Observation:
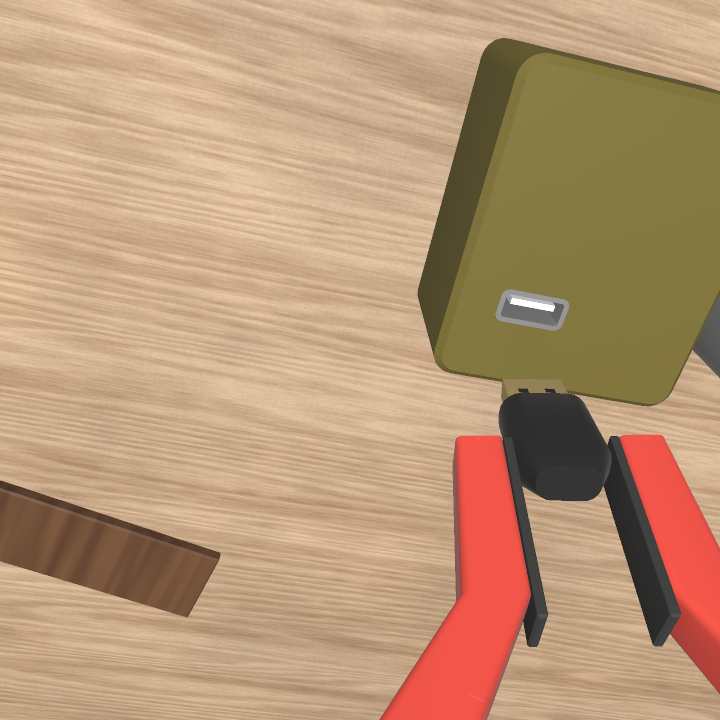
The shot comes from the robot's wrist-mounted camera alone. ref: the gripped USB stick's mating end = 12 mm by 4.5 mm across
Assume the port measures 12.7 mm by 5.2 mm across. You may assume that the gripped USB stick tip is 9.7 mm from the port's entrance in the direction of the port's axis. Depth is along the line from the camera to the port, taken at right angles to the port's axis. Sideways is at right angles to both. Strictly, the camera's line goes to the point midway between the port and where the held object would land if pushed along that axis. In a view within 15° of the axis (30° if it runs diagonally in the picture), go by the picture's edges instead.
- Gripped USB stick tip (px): (530, 388)
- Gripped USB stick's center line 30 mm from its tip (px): (561, 465)
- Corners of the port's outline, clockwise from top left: (507, 293), (564, 304), (556, 326), (499, 316)
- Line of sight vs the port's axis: 29 deg
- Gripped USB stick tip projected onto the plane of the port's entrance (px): (519, 365)
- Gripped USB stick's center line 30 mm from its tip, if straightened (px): (575, 480)
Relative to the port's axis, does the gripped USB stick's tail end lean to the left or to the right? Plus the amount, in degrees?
Left, 1 deg
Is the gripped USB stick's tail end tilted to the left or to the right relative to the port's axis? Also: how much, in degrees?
Left, 1 deg
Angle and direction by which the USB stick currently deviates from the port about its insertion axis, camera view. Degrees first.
12° counterclockwise
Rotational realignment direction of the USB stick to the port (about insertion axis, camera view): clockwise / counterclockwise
clockwise
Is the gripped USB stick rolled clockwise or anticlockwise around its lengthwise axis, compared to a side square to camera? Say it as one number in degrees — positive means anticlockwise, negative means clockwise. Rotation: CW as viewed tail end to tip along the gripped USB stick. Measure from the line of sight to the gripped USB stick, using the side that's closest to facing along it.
-24
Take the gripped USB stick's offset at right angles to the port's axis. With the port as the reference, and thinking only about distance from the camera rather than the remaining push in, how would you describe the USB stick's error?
Further from the camera than the target
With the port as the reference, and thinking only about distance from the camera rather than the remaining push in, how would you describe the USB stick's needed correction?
Closer to the camera
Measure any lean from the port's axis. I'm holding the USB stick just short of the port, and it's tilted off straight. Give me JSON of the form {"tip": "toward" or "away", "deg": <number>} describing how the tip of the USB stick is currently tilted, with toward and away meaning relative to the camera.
{"tip": "away", "deg": 8}
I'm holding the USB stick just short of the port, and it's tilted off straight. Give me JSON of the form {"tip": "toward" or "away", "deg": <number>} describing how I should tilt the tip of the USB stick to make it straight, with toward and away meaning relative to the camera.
{"tip": "toward", "deg": 8}
